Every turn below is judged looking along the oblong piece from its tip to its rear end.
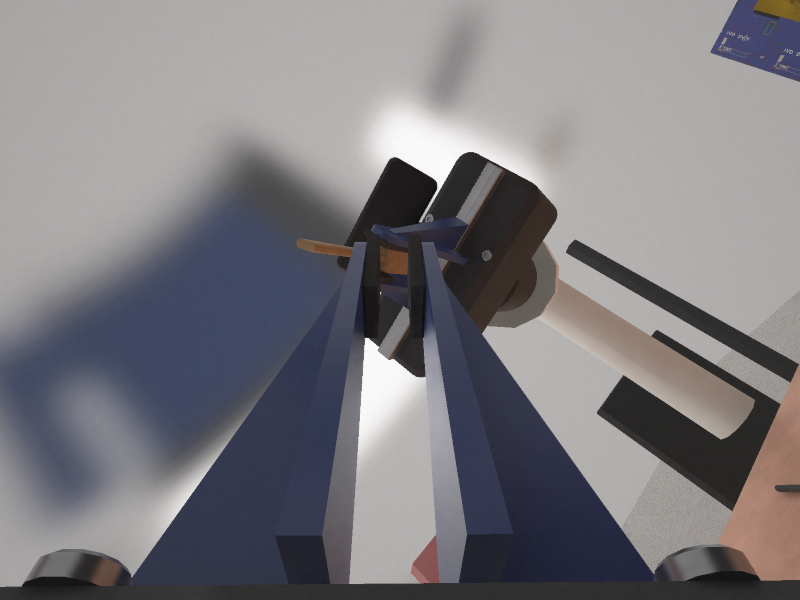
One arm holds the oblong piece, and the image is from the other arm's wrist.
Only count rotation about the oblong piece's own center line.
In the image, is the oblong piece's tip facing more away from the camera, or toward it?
toward
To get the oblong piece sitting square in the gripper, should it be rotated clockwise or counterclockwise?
clockwise
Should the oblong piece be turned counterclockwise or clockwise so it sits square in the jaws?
clockwise
